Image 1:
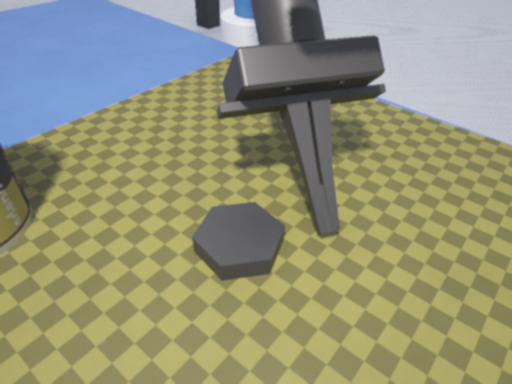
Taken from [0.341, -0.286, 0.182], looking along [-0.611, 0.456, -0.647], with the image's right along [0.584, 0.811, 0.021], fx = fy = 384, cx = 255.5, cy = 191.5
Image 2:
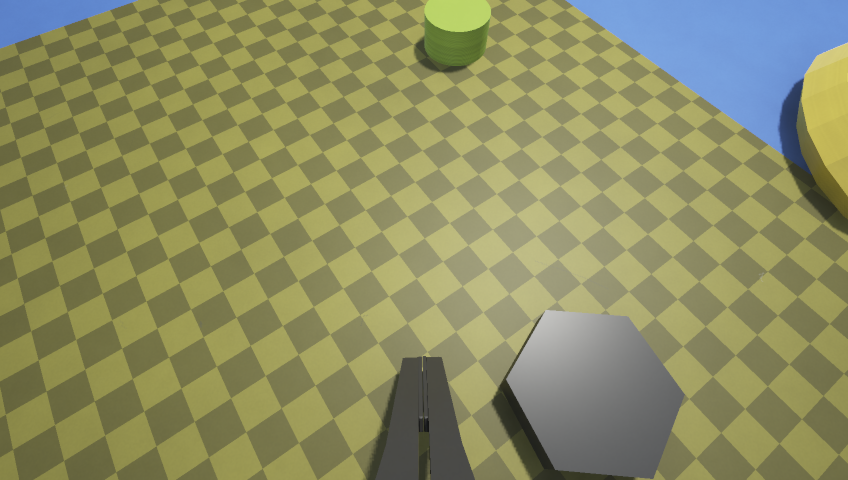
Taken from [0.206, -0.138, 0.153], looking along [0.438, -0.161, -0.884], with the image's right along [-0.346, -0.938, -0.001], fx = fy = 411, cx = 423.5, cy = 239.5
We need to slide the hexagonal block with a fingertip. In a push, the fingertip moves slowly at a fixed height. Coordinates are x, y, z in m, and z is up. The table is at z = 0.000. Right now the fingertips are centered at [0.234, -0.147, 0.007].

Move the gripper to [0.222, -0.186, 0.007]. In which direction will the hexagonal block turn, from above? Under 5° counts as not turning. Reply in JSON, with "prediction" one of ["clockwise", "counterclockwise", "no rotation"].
{"prediction": "clockwise"}
